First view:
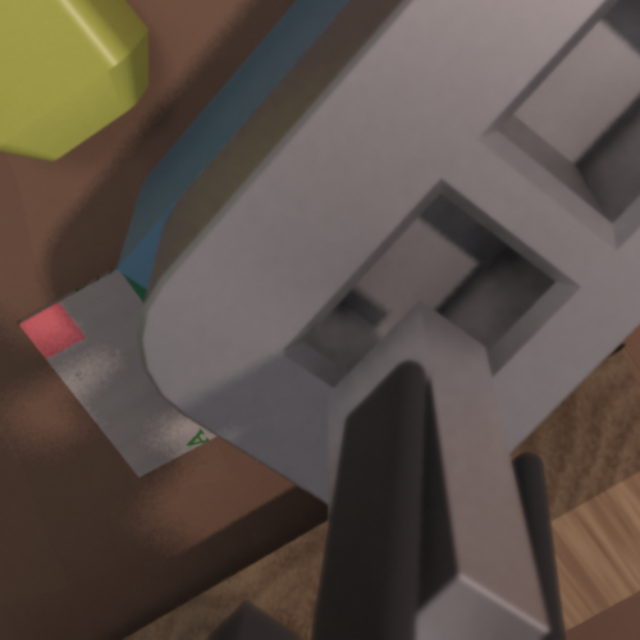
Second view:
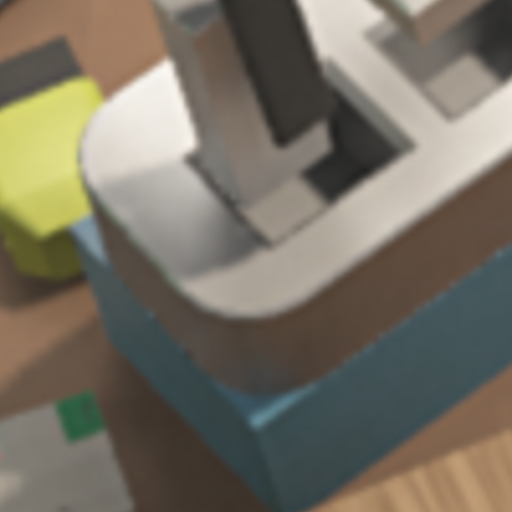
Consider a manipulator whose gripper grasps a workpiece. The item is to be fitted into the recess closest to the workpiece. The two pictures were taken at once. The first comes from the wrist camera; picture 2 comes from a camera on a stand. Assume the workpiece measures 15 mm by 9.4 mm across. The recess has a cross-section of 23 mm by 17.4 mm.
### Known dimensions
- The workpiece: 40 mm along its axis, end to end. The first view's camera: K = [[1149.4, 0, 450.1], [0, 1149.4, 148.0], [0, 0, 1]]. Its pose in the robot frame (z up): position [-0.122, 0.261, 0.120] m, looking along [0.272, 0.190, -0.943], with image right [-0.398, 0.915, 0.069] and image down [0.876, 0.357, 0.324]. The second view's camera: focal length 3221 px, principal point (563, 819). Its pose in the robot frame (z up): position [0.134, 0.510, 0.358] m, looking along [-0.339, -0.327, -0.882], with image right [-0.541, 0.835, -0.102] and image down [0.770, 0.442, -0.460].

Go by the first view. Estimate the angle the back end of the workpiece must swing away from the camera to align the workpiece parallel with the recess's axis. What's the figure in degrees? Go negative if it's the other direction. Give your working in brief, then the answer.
If it were straight, the workpiece would be seen about 33° from end-on
It's seen about 34° from end-on
Its back end leans 34 - 33 = 1° away from the camera, so its leading end points toward the camera
=> -1
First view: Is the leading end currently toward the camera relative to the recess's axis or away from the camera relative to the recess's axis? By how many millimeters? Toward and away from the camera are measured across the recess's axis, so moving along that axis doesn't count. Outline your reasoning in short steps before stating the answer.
The first view: leading end at (406, 369), recess at (431, 319)
The second view: leading end at (268, 160), recess at (299, 152)
Let g be the gap along the axis, d the offset away from the first view's camera, and s the offset to the right in the first view
s ≈ -3.7 mm
In the first view it looks 4.6 mm out along the axis: 0.51 g + 0.86 d + 0.02 s = 4.6
In the second view it looks -0.2 mm out along the axis: 0.6 g - 0.78 d - 0.17 s = -0.2
Solving: g = 3.2 mm, d = 3.5 mm
=> Away, 3.5 mm
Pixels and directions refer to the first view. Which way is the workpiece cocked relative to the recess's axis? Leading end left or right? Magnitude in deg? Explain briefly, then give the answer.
Leading end at (406, 369)
30 mm back along its center line: (428, 572)
If it were straight, that would be at (438, 564)
The difference has a component of 11.2 px left
At about 11.93 px/mm, that's 11.2 / 11.93 = 0.9 mm
Its back end leans asin(0.9 / 30) = 2° that way, so its leading end points right
=> Right, 2°
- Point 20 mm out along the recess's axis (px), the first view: (455, 427)
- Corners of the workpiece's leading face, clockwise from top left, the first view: (419, 298), (484, 346), (393, 436), (328, 393)
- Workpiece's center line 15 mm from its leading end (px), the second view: (249, 95)
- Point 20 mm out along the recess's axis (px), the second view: (280, 63)
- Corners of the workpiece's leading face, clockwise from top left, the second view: (205, 170), (290, 108), (331, 150), (246, 212)
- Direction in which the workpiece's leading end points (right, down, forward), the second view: [0.09, 0.39, 0.92]
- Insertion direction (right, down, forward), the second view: [0.05, 0.41, 0.91]
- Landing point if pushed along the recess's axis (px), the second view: (271, 173)
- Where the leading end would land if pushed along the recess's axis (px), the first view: (403, 353)
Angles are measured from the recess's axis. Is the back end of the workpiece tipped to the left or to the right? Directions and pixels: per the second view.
left
